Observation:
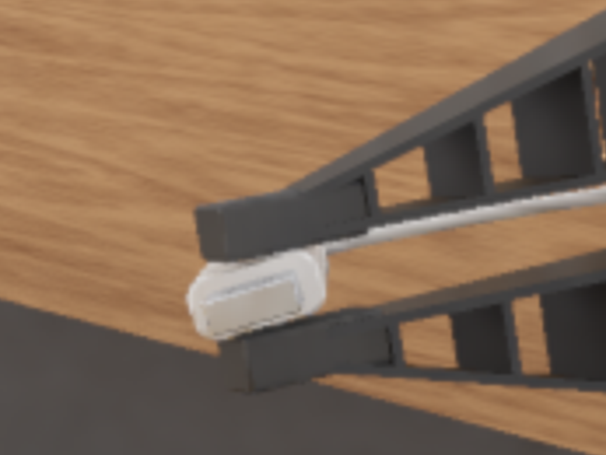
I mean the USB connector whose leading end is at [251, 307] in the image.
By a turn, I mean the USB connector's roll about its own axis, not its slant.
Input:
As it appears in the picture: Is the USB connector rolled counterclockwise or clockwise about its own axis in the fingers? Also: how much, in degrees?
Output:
7° counterclockwise
